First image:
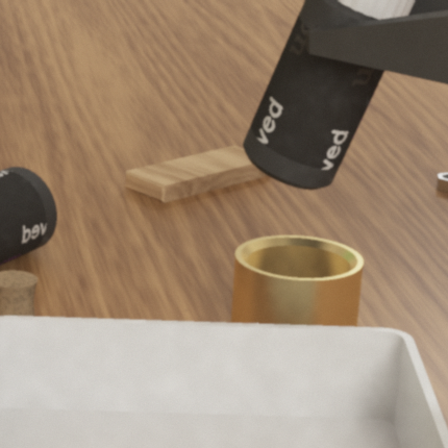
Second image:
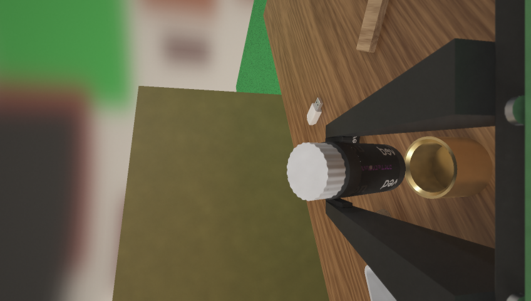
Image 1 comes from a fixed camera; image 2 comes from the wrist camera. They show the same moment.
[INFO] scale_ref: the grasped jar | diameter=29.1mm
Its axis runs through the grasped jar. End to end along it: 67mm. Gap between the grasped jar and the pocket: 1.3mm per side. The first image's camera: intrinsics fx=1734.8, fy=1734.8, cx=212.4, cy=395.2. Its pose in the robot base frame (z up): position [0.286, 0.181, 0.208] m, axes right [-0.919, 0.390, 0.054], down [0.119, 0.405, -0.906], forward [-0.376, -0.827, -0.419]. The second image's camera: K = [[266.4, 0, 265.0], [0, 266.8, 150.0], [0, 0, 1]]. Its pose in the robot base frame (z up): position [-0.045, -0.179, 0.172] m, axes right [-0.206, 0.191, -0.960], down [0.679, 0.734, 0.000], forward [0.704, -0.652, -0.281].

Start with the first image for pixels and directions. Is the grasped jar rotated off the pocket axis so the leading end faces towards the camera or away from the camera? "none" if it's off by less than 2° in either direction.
away
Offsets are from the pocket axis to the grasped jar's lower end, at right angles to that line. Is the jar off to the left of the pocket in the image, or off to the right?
It's off to the left.
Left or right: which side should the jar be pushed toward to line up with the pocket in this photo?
right
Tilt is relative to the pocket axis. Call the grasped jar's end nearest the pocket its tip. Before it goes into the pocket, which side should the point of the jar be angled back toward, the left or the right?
It should be angled back toward the right.
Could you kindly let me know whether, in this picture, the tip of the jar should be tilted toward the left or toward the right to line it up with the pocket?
The tip should be tilted toward the right.
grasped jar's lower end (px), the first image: (285, 167)
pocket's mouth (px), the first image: (299, 257)
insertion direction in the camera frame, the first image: [-0.05, 0.91, 0.42]
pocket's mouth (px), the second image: (427, 167)
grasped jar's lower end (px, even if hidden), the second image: (383, 167)
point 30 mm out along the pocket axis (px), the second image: (387, 168)
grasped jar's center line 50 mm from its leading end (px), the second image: (330, 170)
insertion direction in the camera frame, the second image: [0.96, 0.00, 0.28]
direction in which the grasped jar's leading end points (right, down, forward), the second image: [0.81, 0.01, 0.59]
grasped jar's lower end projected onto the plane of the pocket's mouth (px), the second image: (418, 166)
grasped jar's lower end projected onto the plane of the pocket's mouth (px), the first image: (279, 253)
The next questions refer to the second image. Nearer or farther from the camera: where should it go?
nearer
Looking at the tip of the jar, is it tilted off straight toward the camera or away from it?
Away
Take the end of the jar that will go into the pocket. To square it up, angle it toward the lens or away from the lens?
Toward the lens
